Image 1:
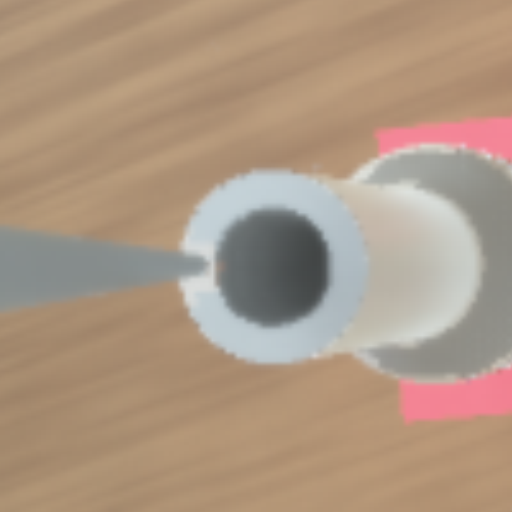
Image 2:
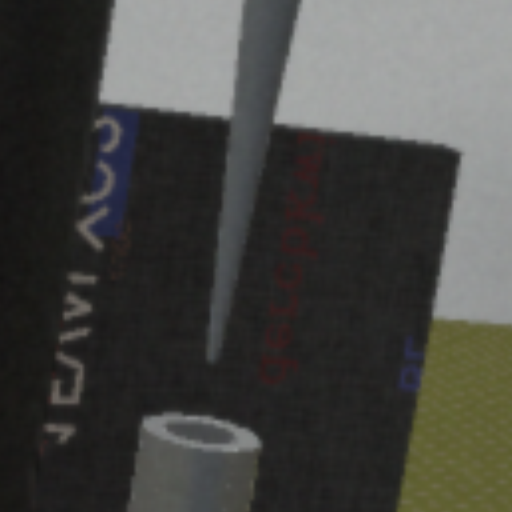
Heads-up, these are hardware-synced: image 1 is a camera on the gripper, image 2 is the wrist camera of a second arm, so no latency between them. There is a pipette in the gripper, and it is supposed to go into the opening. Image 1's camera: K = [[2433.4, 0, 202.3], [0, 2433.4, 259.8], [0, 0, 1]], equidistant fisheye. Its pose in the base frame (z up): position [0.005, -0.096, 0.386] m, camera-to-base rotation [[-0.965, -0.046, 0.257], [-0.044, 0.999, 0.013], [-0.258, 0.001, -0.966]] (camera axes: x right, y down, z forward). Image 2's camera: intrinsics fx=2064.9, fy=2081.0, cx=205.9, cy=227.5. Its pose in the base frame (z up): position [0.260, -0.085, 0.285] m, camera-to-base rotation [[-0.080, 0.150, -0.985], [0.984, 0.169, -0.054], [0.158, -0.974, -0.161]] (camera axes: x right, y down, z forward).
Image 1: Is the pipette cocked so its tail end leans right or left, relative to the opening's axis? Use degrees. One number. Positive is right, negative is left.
-7
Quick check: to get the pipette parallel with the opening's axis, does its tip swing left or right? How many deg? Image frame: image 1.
7° left
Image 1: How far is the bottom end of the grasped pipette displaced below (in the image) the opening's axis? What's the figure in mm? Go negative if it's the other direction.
0
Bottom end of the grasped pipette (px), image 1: [198, 265]
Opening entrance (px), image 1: [272, 267]
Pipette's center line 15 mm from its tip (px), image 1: [102, 266]
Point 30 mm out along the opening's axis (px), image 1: [147, 269]
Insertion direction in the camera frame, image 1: [0.26, 0.00, 0.97]
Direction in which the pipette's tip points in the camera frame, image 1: [0.37, 0.00, 0.93]
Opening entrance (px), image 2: [201, 432]
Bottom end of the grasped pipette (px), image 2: [212, 359]
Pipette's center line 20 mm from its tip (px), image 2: [242, 179]
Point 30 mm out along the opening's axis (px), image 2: [246, 159]
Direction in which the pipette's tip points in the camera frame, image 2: [-0.16, 0.95, 0.28]
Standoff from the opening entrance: 9 mm
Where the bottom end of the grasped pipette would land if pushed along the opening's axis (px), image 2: [199, 438]
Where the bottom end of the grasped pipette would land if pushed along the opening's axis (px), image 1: [232, 264]
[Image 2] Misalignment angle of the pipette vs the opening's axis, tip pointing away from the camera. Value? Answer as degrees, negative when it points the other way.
7
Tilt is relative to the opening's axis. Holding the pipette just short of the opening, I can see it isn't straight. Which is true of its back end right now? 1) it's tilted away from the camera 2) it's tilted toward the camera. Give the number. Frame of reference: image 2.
2
